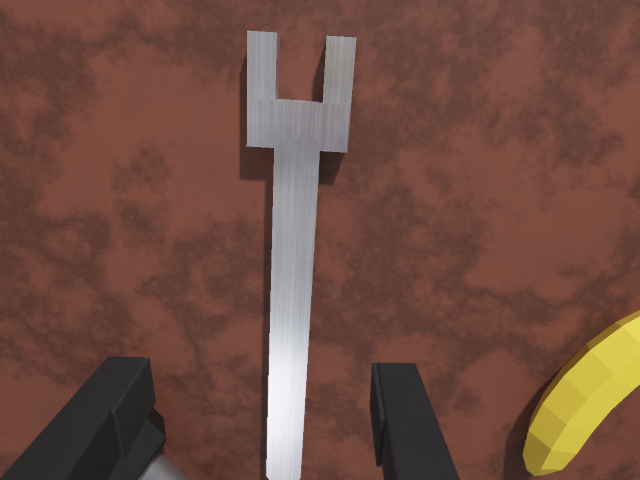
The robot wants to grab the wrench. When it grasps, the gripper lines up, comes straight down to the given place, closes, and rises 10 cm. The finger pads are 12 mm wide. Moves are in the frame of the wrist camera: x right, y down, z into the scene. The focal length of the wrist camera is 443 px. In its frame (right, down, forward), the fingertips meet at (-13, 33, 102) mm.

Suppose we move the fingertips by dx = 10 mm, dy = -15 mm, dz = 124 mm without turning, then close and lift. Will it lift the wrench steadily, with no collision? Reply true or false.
true

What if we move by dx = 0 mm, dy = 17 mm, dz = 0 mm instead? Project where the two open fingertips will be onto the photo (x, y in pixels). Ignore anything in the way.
(153, 451) and (370, 457)

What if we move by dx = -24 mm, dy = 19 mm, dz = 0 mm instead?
(50, 462) and (266, 467)

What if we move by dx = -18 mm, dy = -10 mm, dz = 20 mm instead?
(114, 318) and (295, 322)

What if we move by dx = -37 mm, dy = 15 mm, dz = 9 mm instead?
(18, 429) and (217, 434)
